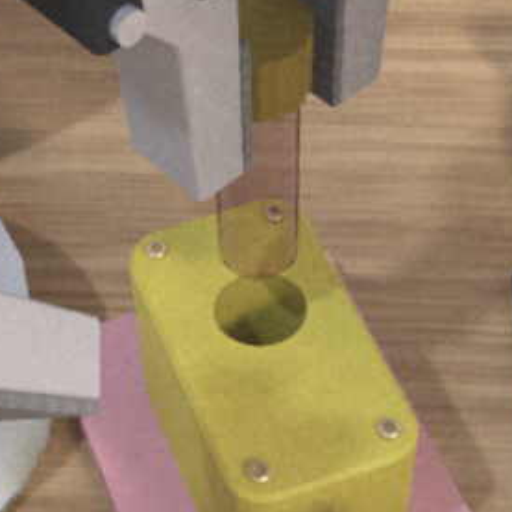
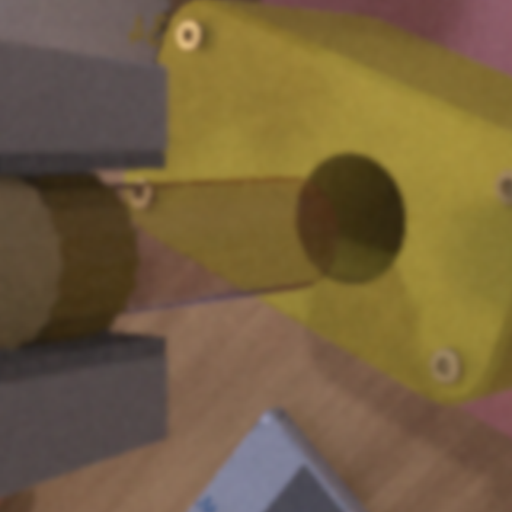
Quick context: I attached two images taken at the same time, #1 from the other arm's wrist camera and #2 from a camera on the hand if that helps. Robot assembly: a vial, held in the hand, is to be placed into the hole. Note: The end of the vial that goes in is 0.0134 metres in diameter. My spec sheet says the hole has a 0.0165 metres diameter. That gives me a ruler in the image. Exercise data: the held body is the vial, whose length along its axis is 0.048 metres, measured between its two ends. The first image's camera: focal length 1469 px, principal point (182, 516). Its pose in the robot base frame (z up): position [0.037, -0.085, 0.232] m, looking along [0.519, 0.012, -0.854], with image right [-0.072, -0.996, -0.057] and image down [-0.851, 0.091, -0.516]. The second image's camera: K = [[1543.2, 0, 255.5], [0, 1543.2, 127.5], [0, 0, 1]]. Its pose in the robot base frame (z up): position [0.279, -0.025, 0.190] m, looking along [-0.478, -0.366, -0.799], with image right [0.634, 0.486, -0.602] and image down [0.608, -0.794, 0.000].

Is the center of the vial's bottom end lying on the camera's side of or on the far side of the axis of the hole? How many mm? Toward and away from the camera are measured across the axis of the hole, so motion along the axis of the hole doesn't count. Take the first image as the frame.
Far side, 1.5 mm
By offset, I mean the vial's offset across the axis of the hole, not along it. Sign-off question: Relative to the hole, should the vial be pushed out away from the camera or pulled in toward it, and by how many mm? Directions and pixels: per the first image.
In toward the camera, 1.5 mm
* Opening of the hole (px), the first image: (260, 308)
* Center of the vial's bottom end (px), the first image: (258, 252)
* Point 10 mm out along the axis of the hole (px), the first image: (259, 271)
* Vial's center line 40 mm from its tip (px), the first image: (254, 67)
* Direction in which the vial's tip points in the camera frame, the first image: [0.06, 0.52, 0.85]
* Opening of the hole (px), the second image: (349, 218)
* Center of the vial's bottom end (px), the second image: (296, 232)
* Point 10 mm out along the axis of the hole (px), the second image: (303, 222)
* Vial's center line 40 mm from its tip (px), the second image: (54, 255)
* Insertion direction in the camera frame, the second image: [0.60, 0.00, 0.80]
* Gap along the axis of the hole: 13.1 mm
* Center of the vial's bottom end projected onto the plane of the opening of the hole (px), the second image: (357, 226)
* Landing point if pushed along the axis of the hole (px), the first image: (259, 302)
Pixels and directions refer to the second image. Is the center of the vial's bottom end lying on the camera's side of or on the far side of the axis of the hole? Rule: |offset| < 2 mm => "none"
none
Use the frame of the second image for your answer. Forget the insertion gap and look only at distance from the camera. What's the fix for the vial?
Move it away from the camera.
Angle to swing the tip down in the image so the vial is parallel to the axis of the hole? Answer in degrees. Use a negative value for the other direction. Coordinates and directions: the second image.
0
